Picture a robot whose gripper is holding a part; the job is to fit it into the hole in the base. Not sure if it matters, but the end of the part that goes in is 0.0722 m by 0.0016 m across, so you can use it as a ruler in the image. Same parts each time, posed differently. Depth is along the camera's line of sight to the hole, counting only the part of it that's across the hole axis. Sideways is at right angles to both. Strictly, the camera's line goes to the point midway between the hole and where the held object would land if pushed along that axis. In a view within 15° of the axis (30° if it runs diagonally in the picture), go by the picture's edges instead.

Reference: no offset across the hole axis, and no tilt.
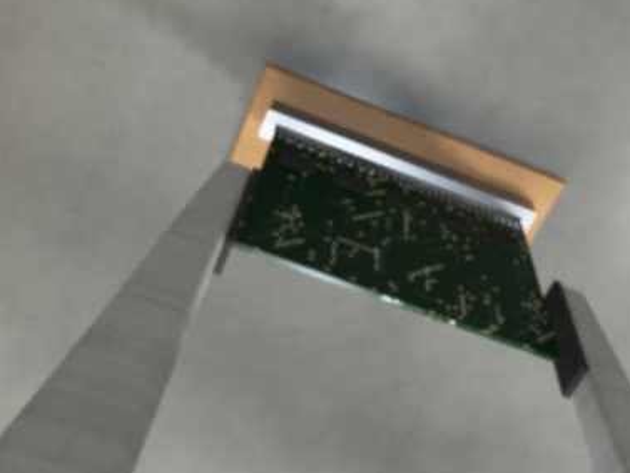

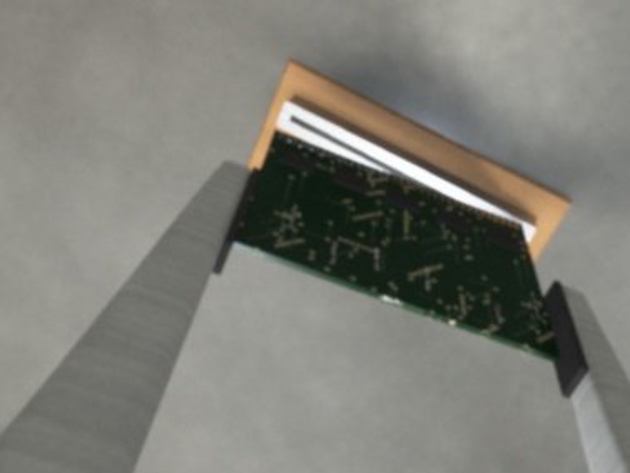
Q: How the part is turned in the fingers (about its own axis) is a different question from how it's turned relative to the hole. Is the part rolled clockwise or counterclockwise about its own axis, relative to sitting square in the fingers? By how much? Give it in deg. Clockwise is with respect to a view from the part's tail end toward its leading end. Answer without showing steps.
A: 0°
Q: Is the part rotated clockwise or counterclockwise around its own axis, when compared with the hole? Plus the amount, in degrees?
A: 0°
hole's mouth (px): [403, 175]

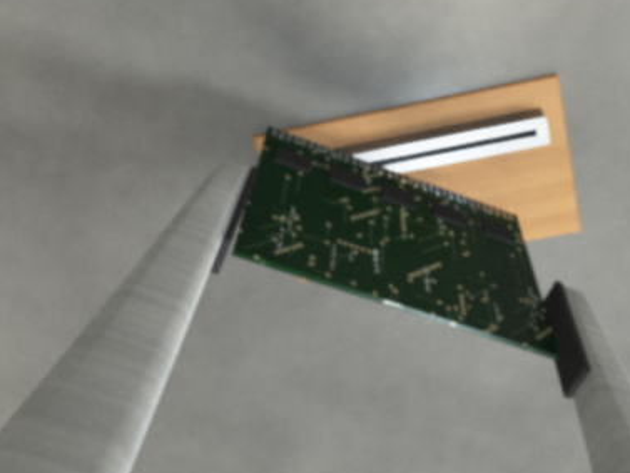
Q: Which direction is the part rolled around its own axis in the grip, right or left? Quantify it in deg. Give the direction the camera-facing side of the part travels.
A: 0°
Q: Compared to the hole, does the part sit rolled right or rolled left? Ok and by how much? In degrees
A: 36° right
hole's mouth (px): [410, 157]

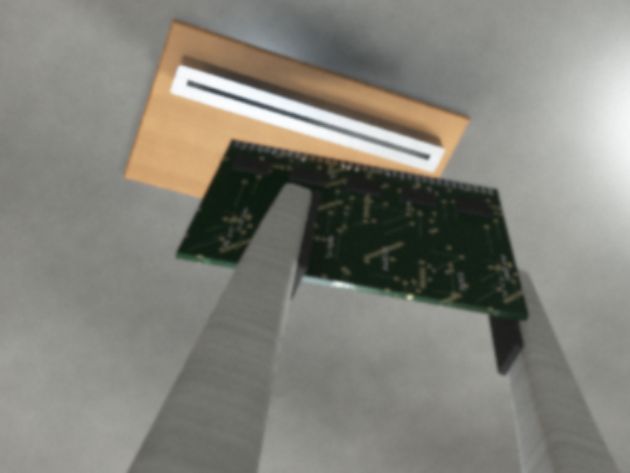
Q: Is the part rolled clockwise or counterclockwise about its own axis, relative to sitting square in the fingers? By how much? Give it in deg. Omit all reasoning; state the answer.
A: 12° counterclockwise
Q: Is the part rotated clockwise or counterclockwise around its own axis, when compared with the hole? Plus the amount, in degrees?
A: 12° counterclockwise
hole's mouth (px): [314, 122]

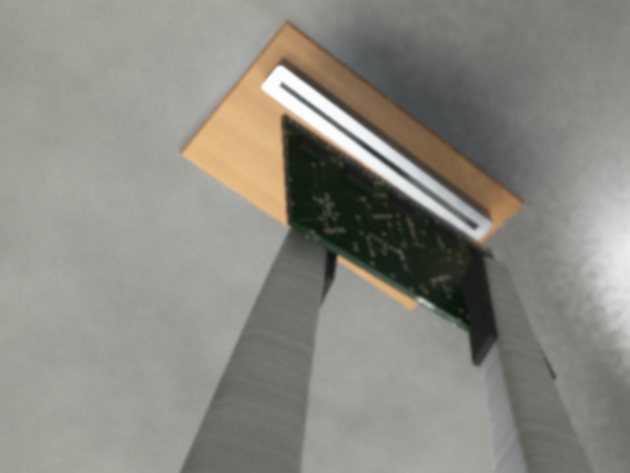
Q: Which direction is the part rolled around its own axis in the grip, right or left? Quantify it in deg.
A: 16° right
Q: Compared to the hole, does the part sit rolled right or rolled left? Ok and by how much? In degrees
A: 0°
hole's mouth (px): [382, 159]

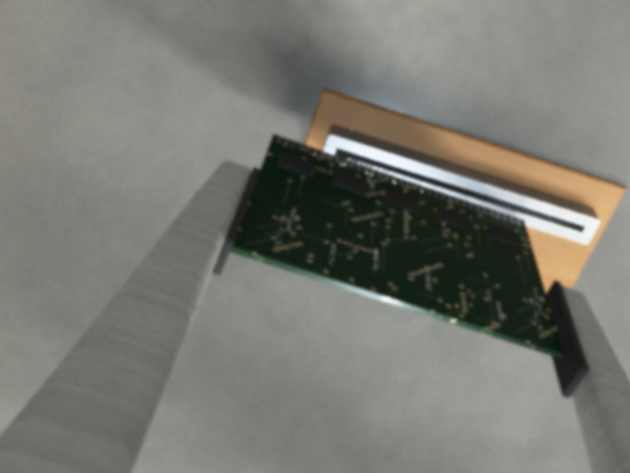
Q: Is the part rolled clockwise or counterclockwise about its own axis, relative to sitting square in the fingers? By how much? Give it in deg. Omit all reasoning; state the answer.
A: 2° counterclockwise
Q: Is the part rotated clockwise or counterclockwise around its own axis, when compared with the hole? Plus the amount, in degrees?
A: 2° clockwise
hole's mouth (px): [462, 191]

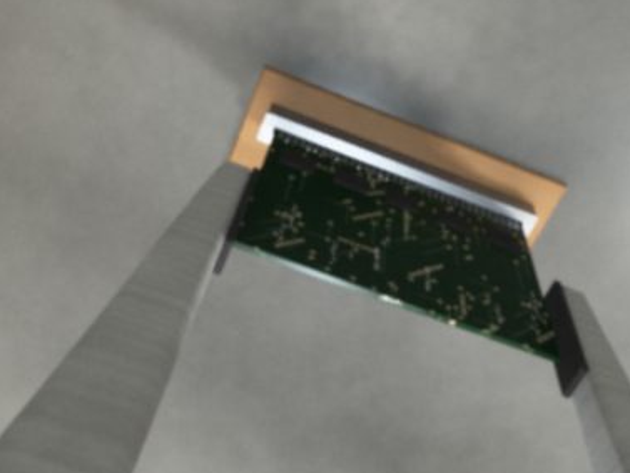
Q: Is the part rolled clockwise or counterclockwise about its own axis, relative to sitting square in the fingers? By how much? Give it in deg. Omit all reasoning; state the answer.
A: 0°
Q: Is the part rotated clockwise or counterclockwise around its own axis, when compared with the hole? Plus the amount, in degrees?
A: 0°
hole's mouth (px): [400, 179]

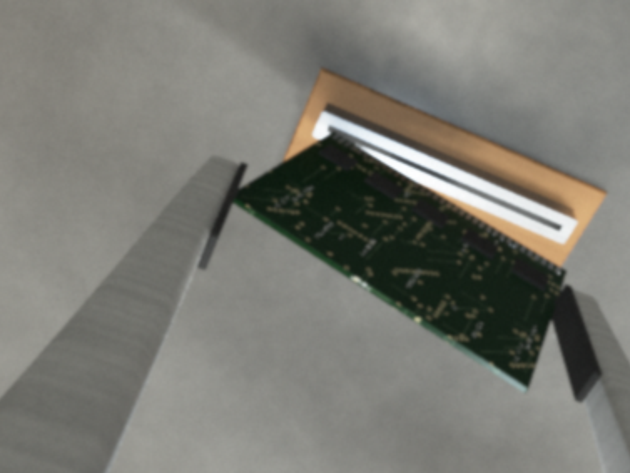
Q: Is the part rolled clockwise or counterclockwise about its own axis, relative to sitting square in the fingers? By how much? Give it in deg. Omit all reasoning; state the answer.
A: 0°
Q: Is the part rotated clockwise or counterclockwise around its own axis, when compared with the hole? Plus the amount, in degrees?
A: 0°
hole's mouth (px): [445, 178]
